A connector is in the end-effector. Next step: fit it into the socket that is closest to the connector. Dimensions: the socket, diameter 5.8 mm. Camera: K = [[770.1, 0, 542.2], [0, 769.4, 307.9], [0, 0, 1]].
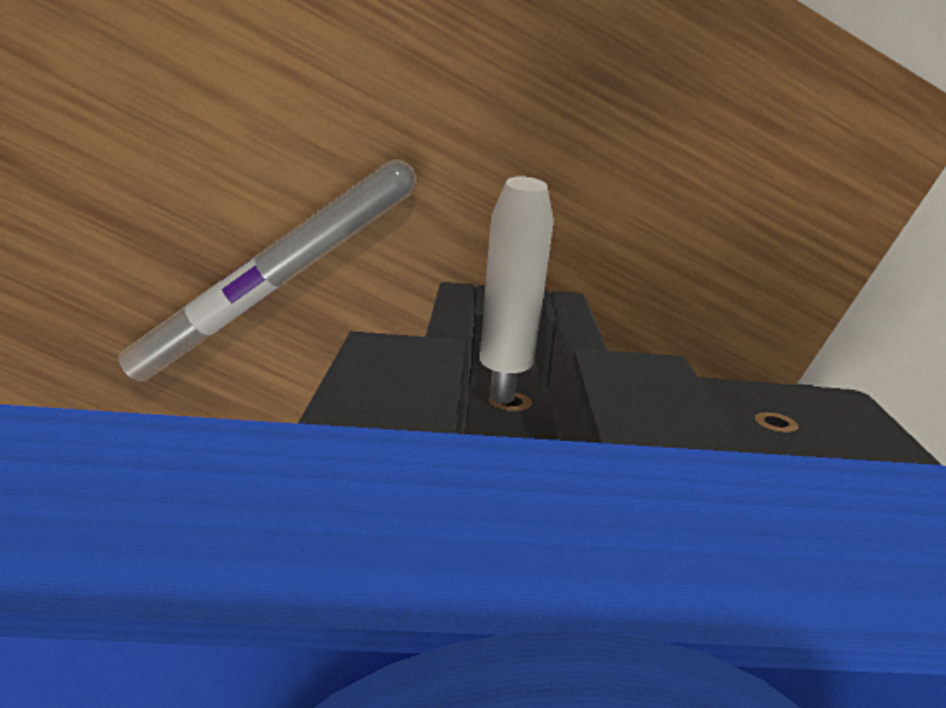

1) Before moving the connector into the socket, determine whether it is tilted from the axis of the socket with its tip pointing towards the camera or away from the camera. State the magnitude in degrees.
11° away

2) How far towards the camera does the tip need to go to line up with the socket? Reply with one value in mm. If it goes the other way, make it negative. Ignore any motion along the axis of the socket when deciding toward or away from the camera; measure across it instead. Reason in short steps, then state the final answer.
Tip at (501, 398), socket at (510, 401)
Gap along the axis ≈ 2.0 mm
Pushed straight in, it lands at (501, 407)
Its miss has a component of 6.7 px towards the camera
Scale that way ≈ 1.9 px/mm
Offset = 6.7 / 1.9 = 3.5 mm
So: -3.5

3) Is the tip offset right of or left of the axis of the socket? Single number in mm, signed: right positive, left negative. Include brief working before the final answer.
Tip at (501, 398), socket at (510, 401)
Gap along the axis ≈ 2.0 mm
Pushed straight in, it lands at (501, 407)
Its miss has a component of 8.6 px left
Scale that way ≈ 4.46 px/mm
Offset = 8.6 / 4.46 = 1.9 mm
So: -1.9

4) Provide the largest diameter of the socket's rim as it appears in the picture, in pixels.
25

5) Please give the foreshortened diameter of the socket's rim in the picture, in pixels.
11

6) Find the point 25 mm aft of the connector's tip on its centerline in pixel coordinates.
(513, 300)

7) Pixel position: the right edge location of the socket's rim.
(522, 402)

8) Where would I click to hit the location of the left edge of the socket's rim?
(497, 400)

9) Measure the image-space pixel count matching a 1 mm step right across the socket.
4.4

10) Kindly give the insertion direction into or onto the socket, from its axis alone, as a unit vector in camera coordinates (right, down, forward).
[-0.10, 0.95, 0.31]

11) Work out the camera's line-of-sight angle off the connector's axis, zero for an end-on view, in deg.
54

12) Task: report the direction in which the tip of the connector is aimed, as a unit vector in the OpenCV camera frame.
[-0.12, 0.87, 0.48]
